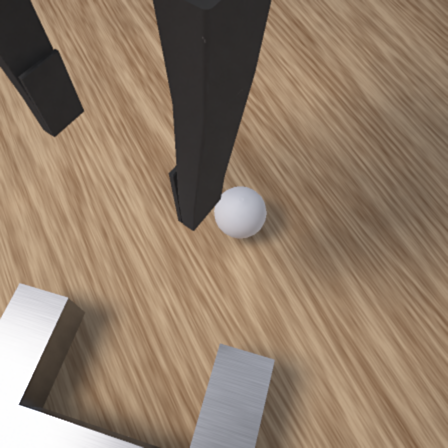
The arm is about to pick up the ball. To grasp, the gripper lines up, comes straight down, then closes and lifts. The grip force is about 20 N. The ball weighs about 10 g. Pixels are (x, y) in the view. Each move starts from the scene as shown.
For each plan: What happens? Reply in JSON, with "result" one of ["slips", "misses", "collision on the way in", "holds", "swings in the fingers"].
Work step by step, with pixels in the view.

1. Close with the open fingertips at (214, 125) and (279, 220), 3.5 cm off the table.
Way in: clear.
Between the pads: nothing. They close 0.3 cm short of it.
Answer: {"result": "misses"}

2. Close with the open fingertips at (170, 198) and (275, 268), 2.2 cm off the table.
Way in: clear.
The fingers overlap it by 0.7 cm from their tips.
They meet a corner or a slope.
That's too steep for friction to hold.
Answer: {"result": "slips"}

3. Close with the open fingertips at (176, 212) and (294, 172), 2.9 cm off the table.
Way in: clear.
The fingers overlap it by 0.3 cm from their tips.
They meet a corner or a slope.
That's too steep for friction to hold.
Answer: {"result": "slips"}

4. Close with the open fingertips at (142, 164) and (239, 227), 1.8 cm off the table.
Way in: a finger hits the ball at (250, 206).
Answer: {"result": "collision on the way in"}

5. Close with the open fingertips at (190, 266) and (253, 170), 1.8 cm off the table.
Way in: clear.
The fingers overlap it by 1.4 cm from their tips.
Width at the pads: 3.0 cm
Once gripped, the pads press on it about 10° from head-on.
Weight: about 10 g
Center of mass: (240, 212), 0.6 cm horizontally from the middle of where it's gripped
The pads can hold that.
Answer: {"result": "holds"}

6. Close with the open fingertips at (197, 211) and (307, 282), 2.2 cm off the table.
Way in: clear.
The fingers overlap it by 0.9 cm from their tips.
They meet a corner or a slope.
That's too steep for friction to hold.
Answer: {"result": "slips"}

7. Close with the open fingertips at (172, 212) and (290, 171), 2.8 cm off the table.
Way in: clear.
The fingers overlap it by 0.4 cm from their tips.
They meet a corner or a slope.
That's too steep for friction to hold.
Answer: {"result": "slips"}
